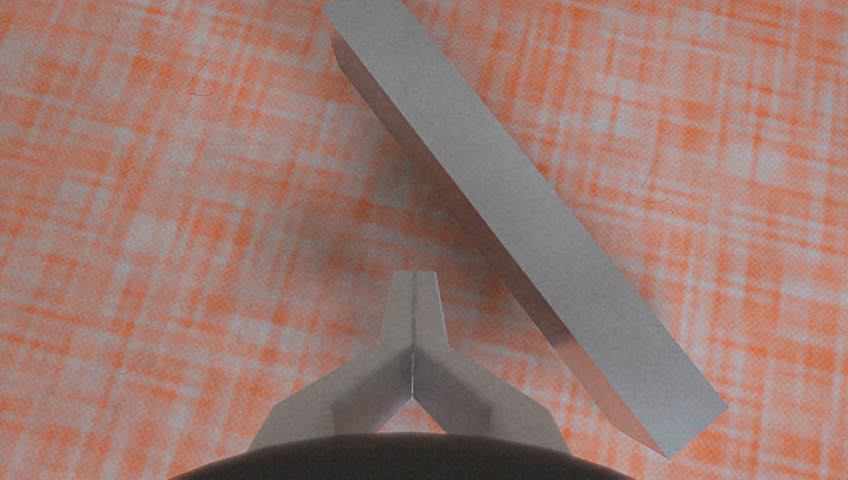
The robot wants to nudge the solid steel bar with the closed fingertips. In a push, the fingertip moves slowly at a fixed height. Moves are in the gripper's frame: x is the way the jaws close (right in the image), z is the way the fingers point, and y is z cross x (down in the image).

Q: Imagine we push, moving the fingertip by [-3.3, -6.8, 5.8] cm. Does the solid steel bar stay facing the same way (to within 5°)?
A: Yes

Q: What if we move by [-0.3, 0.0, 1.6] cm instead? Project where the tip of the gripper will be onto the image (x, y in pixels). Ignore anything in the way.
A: [403, 265]
